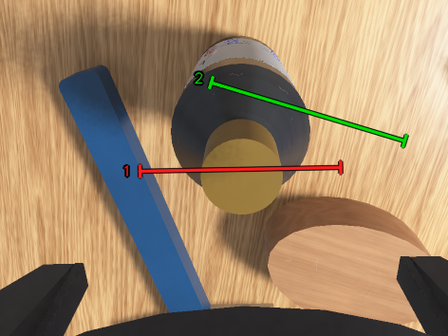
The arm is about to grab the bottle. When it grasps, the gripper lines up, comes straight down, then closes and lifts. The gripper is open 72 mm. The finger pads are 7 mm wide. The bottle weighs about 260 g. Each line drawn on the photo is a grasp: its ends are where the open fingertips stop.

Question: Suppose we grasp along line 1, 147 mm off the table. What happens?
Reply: It's held firmly, and lifts cleanly.
